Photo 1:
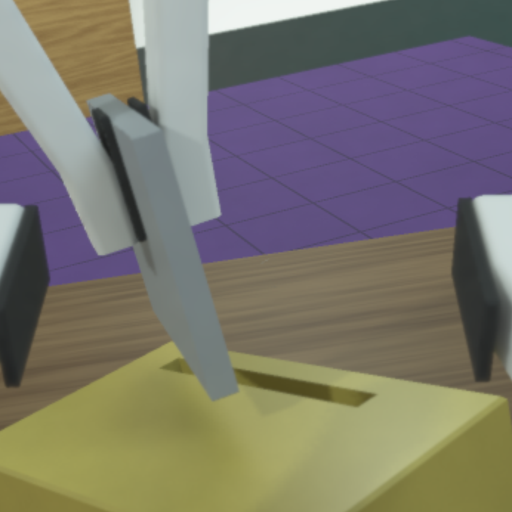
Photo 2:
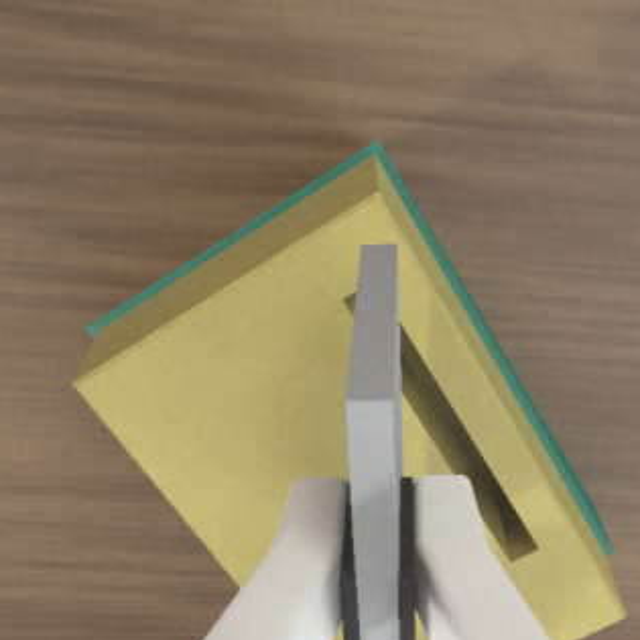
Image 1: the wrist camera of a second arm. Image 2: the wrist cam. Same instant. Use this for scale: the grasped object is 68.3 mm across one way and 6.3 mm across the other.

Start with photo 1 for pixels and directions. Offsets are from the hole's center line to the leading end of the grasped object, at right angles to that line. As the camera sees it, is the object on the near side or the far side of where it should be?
the far side
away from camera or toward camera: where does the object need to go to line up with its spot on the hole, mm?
toward camera, 5.8 mm
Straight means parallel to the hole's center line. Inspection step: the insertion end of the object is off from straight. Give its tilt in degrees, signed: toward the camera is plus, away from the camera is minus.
-2°
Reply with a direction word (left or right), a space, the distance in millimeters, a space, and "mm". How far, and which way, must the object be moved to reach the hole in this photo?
right 13.8 mm
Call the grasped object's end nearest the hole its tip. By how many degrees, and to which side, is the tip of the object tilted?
2° to the right
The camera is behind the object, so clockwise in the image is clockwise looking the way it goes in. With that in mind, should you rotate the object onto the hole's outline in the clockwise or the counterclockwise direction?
Rotate it in the counterclockwise direction.
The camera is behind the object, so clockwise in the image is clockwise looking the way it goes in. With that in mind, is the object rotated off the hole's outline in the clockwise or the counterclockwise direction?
It's rotated off in the clockwise direction.
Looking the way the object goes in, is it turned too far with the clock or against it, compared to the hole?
With it
